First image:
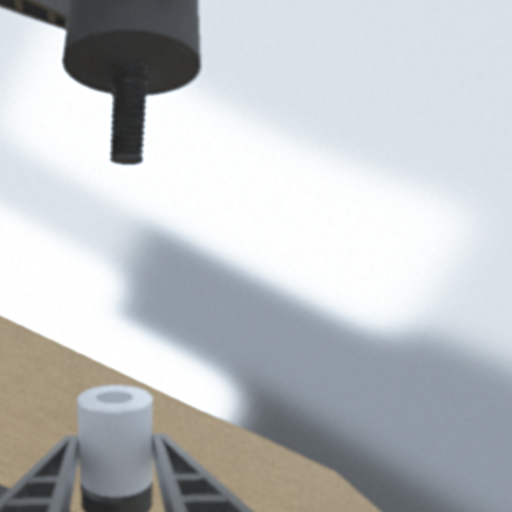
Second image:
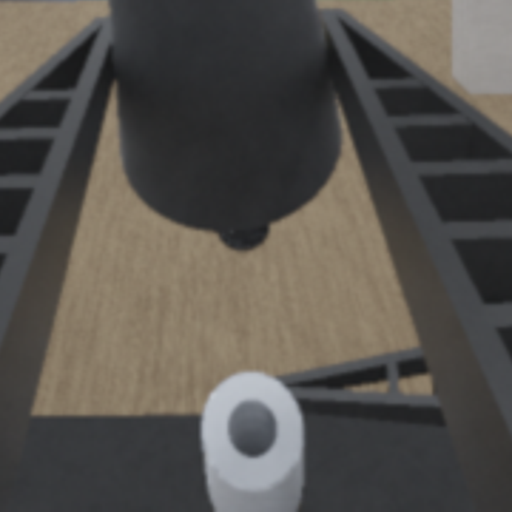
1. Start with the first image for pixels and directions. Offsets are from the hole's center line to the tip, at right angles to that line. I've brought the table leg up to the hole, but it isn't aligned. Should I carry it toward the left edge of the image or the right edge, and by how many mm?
The left edge, 3.5 mm

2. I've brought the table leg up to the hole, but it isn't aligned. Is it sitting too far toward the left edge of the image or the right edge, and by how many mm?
The right edge, 3.5 mm

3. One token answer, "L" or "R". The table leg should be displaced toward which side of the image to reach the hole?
L

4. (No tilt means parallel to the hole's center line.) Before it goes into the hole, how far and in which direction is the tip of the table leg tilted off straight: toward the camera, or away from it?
4° toward the camera

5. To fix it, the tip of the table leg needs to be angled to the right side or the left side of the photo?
It needs to be angled to the right side.

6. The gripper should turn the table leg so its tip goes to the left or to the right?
So the tip goes to the right.

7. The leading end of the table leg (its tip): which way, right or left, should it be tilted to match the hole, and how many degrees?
Right, 4°
